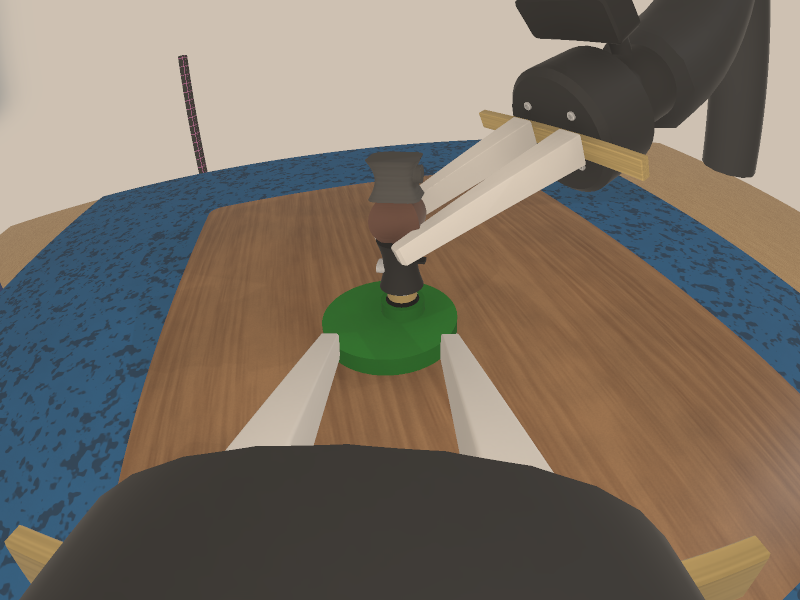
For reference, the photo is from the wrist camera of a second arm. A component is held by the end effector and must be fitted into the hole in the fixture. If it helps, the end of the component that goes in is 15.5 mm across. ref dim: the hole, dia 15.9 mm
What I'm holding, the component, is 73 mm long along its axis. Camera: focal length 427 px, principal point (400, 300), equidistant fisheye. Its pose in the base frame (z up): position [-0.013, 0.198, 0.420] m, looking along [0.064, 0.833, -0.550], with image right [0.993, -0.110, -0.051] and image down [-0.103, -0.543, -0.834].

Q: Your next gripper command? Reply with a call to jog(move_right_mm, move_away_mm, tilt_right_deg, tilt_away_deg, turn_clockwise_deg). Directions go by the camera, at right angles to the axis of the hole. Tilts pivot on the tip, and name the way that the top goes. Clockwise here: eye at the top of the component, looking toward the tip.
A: jog(0.0, 0.0, 0, 0, 0)
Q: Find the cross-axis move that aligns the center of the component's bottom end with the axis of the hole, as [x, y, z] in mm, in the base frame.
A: [0.0, 0.0, 0.0]
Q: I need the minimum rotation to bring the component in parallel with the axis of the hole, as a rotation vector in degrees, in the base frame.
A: [0, 0, 0]
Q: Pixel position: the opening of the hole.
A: (402, 298)
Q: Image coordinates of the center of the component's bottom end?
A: (402, 295)
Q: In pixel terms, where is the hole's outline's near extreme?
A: (403, 306)
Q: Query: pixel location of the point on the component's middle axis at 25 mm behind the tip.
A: (399, 252)
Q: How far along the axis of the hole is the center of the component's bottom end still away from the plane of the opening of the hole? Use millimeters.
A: 2 mm
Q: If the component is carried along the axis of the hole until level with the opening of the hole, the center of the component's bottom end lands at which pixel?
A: (402, 298)
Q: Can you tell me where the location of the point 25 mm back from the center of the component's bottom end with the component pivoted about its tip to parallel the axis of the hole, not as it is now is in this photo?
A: (399, 252)
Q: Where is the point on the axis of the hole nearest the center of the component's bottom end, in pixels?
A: (402, 295)
